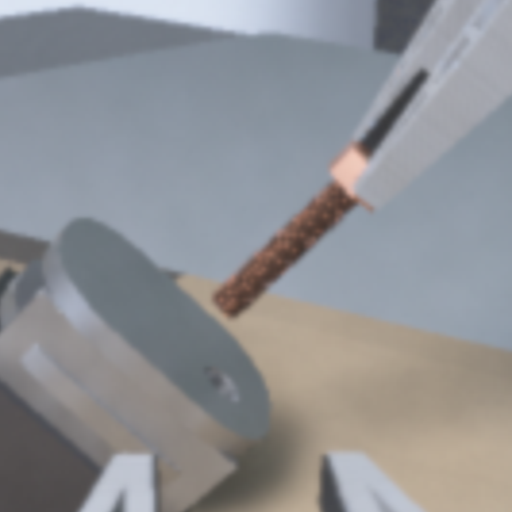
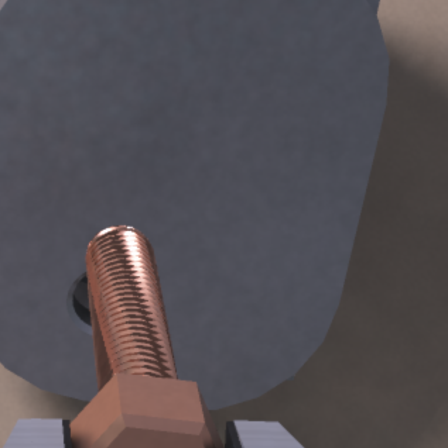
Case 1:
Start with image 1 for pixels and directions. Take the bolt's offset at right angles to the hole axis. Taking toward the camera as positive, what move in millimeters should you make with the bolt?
-4 mm
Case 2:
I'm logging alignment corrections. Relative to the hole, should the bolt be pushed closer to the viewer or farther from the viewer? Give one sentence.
It should be pushed farther from the viewer.
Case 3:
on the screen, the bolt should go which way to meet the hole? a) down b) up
a
